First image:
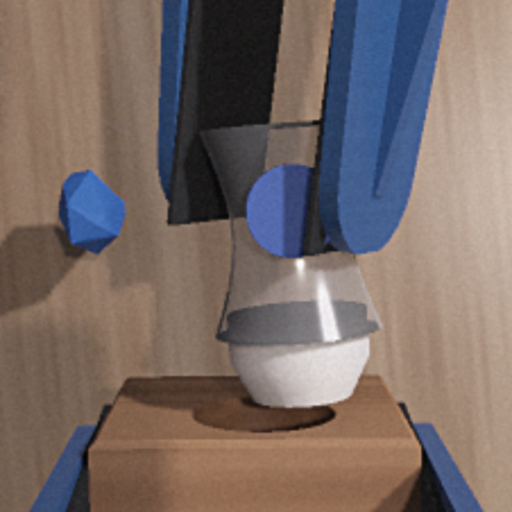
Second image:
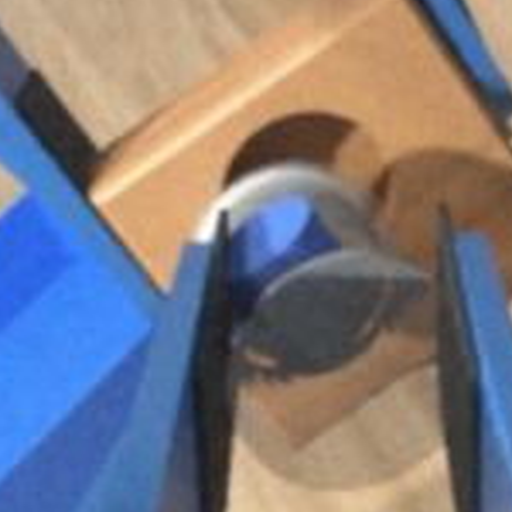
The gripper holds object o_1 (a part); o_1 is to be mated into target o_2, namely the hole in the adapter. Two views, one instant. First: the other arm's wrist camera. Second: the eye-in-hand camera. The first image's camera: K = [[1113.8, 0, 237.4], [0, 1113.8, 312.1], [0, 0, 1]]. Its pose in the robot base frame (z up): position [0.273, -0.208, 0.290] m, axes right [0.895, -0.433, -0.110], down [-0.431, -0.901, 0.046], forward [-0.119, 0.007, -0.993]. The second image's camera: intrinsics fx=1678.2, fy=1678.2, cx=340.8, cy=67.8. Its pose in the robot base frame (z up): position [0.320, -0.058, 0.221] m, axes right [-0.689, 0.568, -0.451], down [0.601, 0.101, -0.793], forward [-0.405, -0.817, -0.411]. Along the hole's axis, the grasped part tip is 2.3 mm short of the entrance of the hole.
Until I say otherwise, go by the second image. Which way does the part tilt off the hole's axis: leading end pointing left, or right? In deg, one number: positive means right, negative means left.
-4
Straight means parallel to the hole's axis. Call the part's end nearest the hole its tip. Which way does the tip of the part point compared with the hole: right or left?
Left
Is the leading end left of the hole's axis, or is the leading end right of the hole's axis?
left
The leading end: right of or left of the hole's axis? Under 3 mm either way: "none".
left
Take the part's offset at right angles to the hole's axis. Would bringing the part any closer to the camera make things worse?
No
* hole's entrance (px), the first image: (263, 413)
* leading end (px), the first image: (302, 396)
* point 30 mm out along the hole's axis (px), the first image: (261, 207)
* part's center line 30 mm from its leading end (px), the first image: (288, 190)
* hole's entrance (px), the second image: (309, 196)
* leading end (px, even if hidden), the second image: (275, 236)
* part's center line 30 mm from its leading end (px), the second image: (331, 337)
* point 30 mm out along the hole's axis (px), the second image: (351, 296)
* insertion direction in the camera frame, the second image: [-0.16, -0.26, 0.95]
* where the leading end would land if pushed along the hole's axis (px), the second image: (273, 229)
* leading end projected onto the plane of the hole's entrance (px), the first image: (302, 411)
